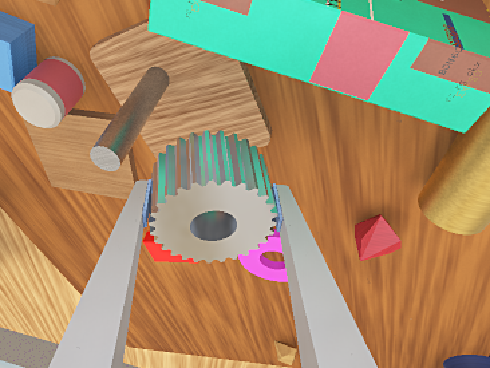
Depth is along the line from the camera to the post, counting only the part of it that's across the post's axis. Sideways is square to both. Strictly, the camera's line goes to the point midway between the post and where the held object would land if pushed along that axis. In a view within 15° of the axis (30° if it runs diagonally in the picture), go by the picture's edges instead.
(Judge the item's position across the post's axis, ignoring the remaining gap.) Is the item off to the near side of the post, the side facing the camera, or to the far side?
near

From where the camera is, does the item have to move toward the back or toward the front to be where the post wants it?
back

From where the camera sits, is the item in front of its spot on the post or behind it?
in front

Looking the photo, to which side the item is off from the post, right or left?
Right

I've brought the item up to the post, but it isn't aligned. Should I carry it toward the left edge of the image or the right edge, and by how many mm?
The left edge, 35 mm

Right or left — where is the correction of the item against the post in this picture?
Left

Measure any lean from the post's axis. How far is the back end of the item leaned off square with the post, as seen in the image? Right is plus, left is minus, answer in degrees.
16°
